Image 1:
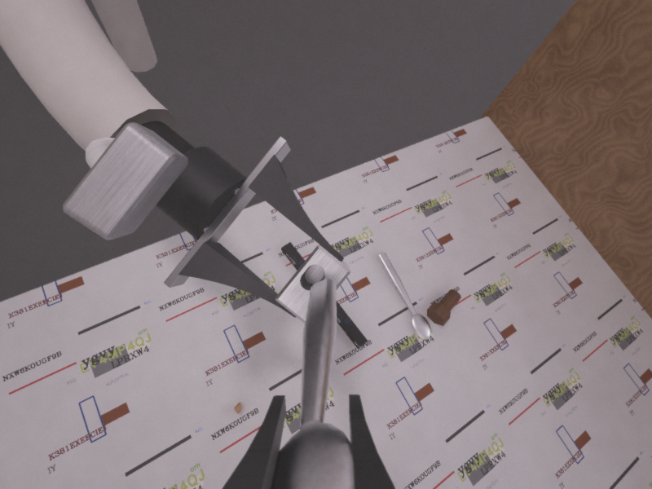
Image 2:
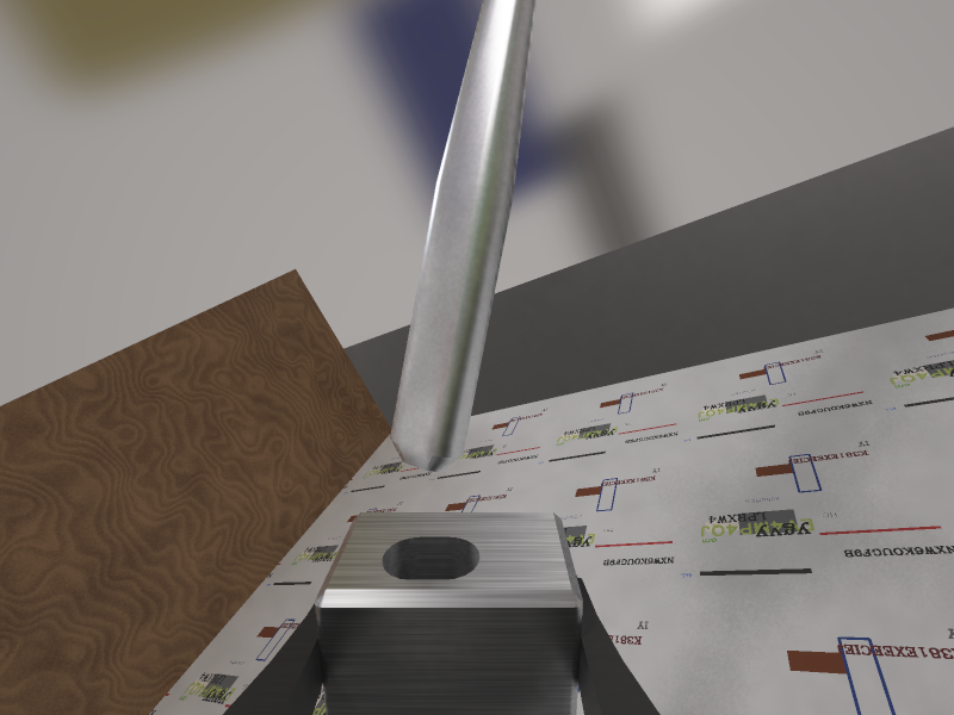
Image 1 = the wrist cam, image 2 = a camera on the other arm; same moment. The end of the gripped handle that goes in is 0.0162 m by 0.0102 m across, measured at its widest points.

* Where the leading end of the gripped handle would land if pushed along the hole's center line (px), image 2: (425, 531)
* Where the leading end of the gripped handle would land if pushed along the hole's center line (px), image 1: (324, 282)
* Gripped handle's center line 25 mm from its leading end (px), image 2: (445, 344)
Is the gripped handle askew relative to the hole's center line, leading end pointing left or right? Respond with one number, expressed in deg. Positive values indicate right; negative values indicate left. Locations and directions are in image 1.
0
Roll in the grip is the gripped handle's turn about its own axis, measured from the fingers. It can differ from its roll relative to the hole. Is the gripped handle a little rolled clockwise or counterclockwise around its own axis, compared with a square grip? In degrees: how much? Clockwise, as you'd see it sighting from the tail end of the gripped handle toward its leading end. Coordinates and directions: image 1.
Counterclockwise, 23°
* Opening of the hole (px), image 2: (431, 557)
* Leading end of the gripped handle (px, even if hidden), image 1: (323, 286)
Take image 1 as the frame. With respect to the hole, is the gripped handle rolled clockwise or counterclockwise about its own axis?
Clockwise
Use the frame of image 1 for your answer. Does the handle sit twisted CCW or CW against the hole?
It sits twisted 28° CW.
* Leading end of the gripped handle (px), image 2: (423, 463)
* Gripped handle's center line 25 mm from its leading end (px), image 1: (322, 303)
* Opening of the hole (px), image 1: (312, 277)
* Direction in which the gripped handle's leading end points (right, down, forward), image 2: [-0.19, 0.98, 0.08]
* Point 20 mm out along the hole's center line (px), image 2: (428, 464)
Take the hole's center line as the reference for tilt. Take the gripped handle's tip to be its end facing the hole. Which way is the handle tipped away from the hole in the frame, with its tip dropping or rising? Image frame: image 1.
rising
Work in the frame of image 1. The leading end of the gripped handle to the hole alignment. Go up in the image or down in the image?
Up
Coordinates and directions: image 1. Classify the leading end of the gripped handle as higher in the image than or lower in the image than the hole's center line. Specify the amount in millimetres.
Lower, 4 mm
